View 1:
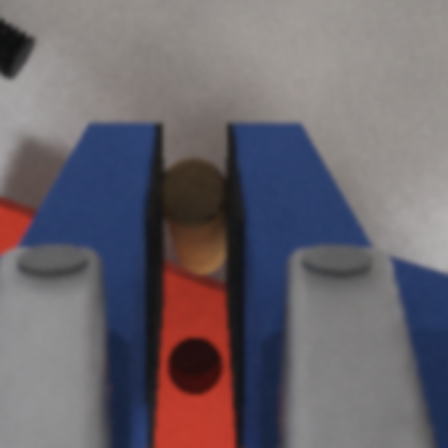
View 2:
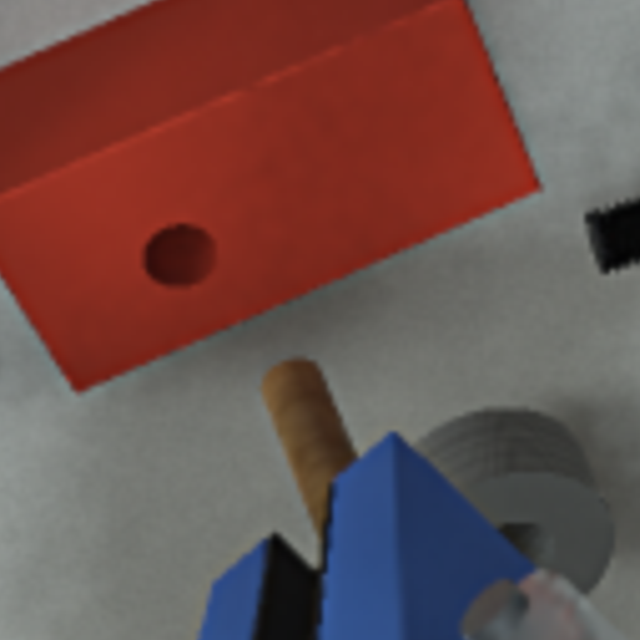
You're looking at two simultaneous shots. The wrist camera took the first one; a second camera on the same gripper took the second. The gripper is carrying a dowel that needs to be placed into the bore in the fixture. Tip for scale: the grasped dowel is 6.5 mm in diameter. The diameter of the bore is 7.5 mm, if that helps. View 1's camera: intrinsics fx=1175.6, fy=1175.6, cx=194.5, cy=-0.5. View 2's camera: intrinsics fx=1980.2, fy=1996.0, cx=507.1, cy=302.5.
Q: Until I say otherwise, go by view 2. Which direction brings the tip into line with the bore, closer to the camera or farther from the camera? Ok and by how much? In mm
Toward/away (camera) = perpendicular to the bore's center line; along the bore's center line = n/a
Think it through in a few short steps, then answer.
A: Tip at x=290, y=380, bore at x=180, y=256
Gap along the axis ≈ 6.3 mm
Pushed straight in, it lands at x=280, y=343
Its miss has a component of 107.2 px farther from the camera
Scale that way ≈ 8.12 px/mm
Offset = 107.2 / 8.12 = 13.2 mm
Answer: closer, 13.2 mm

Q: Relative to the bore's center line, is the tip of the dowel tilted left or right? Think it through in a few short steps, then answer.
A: Tip at x=290, y=380
10 mm back along its center line: x=318, y=447
If it were straight, that would be at x=306, y=442
The difference has a component of 10.2 px right
At about 10.36 px/mm, that's 10.2 / 10.36 = 1.0 mm
Its tail end leans asin(1.0 / 10) = 6° that way, so its tip points left
Answer: left

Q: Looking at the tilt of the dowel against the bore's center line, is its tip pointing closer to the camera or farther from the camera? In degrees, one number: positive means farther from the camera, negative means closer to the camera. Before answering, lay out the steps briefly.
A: Tip at x=290, y=380
10 mm back along its center line: x=318, y=447
If it were straight, that would be at x=306, y=442
The difference has a component of 8.3 px farther from the camera
At about 7.97 px/mm, that's 8.3 / 7.97 = 1.0 mm
Its tail end leans asin(1.0 / 10) = 6° that way, so its tip points closer to the camera
Answer: -6

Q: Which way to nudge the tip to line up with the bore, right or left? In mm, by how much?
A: left, 7.8 mm
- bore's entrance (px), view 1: x=195, y=366
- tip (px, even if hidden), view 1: x=201, y=248
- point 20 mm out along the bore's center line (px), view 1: x=195, y=387
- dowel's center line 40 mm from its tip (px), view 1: x=193, y=198
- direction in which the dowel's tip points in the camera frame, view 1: [0.02, 0.32, 0.95]
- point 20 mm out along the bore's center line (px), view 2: x=205, y=377
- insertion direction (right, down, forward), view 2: [-0.24, -0.56, 0.79]
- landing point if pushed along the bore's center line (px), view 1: x=201, y=247

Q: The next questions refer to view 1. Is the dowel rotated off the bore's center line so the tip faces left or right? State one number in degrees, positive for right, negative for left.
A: 1
